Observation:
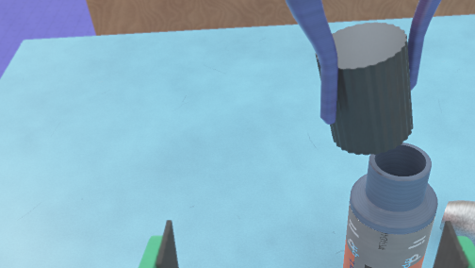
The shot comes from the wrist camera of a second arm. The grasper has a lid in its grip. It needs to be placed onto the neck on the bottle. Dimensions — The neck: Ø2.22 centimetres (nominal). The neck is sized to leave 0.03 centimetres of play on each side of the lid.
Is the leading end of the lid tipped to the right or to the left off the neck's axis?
right
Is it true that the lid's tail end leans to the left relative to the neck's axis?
yes
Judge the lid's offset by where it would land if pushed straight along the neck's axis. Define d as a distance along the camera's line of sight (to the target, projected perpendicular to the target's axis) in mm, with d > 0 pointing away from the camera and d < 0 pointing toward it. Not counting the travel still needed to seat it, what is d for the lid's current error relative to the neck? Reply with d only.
-4.4
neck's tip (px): [400, 160]
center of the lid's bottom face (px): [371, 129]
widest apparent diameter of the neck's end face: 61 px
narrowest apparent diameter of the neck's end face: 37 px
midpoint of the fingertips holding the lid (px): [369, 104]
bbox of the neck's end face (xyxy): [370, 142, 430, 179]
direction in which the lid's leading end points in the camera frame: [0.23, 0.69, 0.68]
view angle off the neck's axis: 51.9°
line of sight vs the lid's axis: 54.0°
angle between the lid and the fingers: 11.4°
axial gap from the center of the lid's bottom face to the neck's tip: 14.7 mm
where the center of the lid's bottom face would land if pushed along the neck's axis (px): [367, 163]
